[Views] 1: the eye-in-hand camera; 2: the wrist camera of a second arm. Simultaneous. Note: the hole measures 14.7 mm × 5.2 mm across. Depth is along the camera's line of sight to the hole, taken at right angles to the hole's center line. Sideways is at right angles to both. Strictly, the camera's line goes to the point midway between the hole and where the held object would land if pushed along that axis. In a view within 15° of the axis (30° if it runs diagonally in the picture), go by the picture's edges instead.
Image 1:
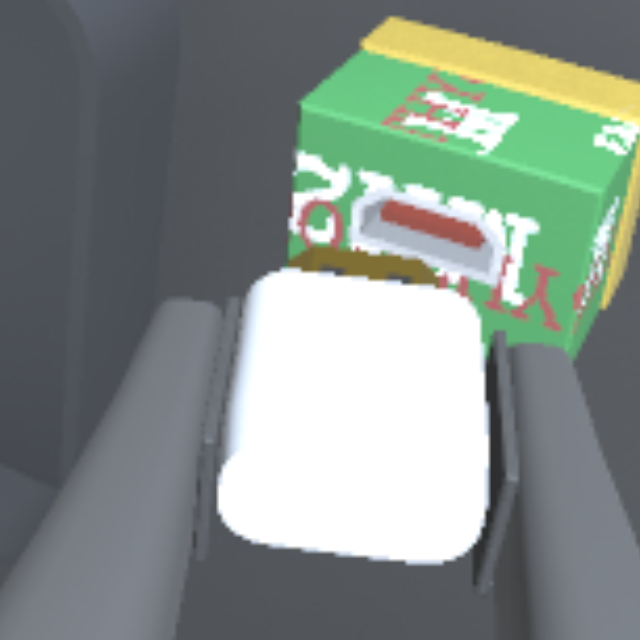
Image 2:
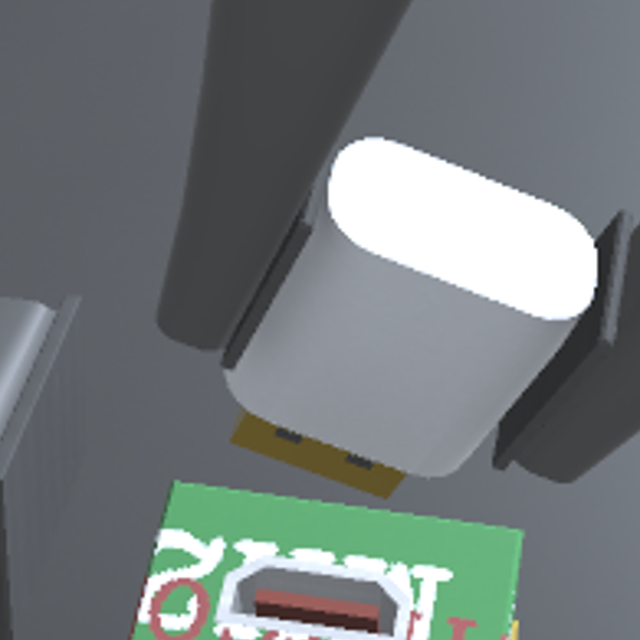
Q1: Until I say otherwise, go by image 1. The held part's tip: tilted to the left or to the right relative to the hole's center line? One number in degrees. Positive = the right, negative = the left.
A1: -19

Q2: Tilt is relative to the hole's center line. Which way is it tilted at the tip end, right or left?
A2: left

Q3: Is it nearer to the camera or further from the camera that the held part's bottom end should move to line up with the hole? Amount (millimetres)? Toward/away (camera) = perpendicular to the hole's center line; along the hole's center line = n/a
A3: further, 3.7 mm

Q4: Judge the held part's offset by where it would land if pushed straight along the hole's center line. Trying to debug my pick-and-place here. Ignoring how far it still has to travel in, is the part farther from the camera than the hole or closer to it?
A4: Closer

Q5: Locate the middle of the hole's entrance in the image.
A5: [427, 232]

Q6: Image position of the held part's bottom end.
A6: [363, 270]

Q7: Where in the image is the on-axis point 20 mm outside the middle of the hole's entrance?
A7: [353, 324]

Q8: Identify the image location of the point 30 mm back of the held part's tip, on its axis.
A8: [353, 481]

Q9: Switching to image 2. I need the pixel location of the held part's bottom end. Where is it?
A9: [313, 450]

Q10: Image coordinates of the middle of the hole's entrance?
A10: [316, 599]

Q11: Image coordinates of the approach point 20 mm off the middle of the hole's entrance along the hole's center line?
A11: [307, 479]

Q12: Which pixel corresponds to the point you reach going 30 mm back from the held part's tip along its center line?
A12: [450, 251]

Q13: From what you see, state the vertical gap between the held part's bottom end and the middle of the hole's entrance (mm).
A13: 17.5 mm

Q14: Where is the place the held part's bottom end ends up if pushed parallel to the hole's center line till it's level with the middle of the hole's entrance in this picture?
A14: [320, 556]

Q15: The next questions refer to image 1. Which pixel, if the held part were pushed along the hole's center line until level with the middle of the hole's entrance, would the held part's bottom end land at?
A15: [428, 194]

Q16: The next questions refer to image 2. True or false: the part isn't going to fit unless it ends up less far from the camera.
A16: True
